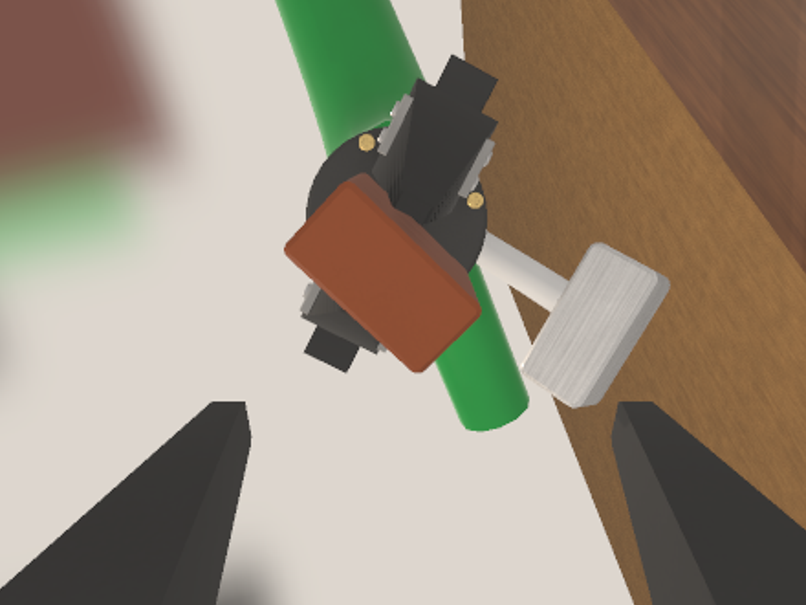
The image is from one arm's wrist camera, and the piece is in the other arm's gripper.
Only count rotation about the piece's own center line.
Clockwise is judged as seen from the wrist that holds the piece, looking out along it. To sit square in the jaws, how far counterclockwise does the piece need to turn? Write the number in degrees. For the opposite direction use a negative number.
-16.7
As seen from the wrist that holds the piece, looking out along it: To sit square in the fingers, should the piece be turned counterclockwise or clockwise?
Clockwise
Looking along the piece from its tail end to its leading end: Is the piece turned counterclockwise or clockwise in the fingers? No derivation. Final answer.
Counterclockwise
